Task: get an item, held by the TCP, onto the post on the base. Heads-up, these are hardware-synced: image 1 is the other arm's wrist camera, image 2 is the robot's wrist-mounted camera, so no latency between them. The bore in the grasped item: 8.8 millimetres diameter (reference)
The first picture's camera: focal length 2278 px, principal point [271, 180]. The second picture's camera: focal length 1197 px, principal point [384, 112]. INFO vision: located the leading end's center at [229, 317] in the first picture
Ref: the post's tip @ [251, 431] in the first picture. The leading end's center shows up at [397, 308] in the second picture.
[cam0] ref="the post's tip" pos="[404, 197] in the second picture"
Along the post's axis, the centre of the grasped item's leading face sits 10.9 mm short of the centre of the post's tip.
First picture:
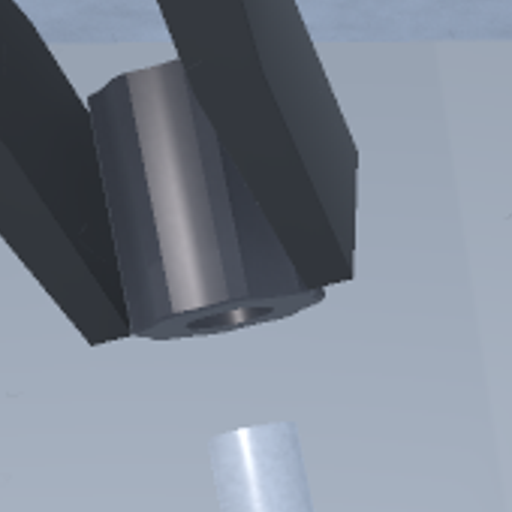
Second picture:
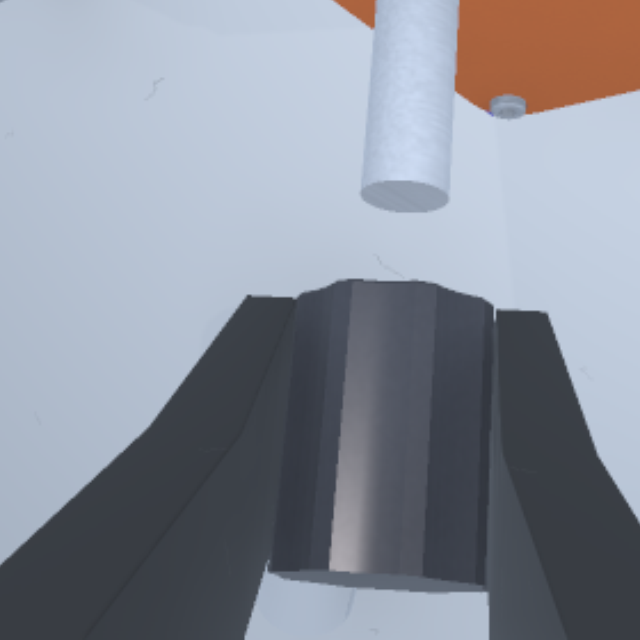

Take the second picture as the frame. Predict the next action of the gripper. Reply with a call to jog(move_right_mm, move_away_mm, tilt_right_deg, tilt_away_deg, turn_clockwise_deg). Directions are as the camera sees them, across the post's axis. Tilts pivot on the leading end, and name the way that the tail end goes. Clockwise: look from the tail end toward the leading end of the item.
jog(0.0, 0.0, 0, 0, 0)
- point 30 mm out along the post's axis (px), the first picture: [190, 125]
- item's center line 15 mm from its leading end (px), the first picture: [199, 165]
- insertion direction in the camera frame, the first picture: [0.20, 0.96, -0.20]
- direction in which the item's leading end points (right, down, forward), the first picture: [0.20, 0.96, -0.20]
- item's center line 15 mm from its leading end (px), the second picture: [385, 477]
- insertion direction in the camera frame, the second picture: [0.07, -0.90, 0.43]
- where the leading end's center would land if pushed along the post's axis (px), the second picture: [404, 197]
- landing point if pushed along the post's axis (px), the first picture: [252, 431]
